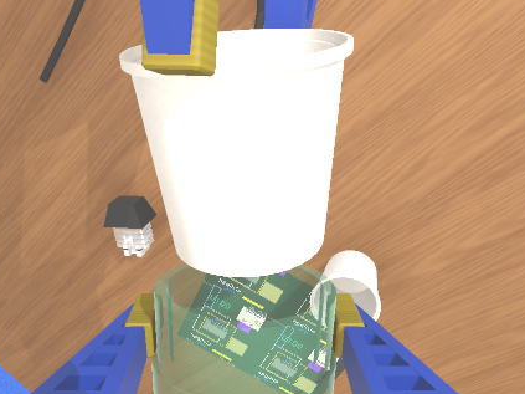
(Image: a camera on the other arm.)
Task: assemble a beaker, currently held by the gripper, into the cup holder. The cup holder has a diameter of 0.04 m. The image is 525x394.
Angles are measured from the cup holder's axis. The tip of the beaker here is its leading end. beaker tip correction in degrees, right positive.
-4.7
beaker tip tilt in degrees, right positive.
4.7
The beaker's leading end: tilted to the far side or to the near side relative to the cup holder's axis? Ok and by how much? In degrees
far side, 10.8°
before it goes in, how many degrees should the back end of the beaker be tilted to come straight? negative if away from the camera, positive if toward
-10.8°
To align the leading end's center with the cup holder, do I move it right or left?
left
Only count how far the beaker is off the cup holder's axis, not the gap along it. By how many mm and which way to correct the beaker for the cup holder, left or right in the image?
0.7 mm left
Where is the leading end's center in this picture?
[248, 236]
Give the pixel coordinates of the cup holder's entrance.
[245, 285]
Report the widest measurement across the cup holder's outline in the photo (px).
158 px
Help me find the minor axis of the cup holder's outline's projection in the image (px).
63 px
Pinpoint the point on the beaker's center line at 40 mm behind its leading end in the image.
[236, 60]
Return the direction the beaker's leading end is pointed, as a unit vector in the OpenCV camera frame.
[0.07, 0.85, 0.53]
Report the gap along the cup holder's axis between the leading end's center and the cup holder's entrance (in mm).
13.4 mm
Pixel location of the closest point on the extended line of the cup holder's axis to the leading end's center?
[246, 235]
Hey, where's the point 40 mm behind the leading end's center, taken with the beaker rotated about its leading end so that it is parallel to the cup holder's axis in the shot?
[252, 57]
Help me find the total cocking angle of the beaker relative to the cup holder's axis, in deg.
11.8°
